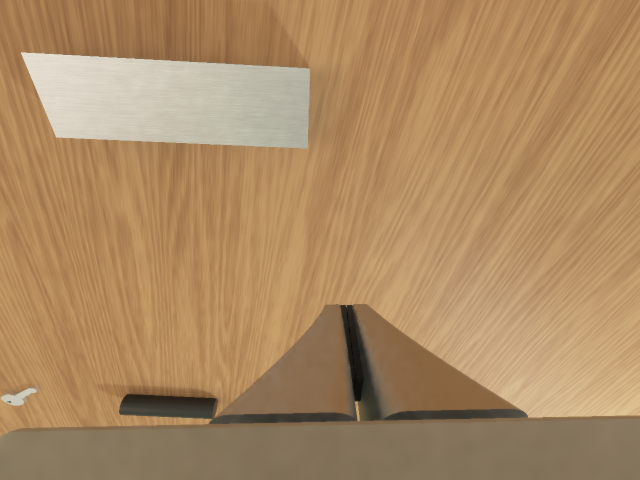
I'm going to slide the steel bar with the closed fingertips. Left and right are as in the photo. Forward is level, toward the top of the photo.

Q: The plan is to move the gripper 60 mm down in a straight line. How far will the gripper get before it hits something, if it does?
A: All the way
